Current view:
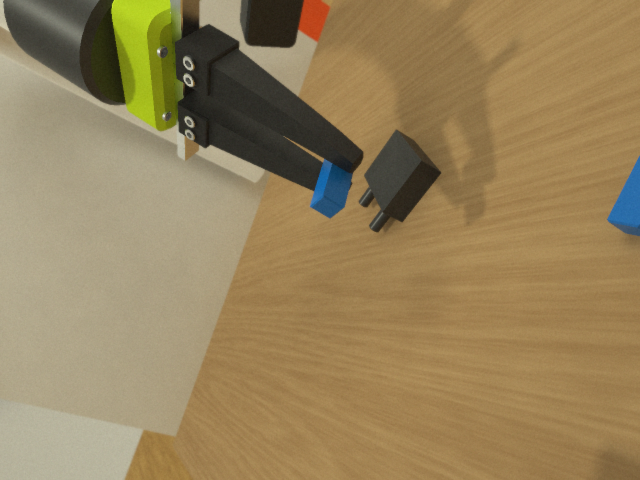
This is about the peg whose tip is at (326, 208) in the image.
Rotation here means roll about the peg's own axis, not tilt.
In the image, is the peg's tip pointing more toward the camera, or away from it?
toward
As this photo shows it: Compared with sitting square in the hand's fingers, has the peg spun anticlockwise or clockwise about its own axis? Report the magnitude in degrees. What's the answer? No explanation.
clockwise, 20°
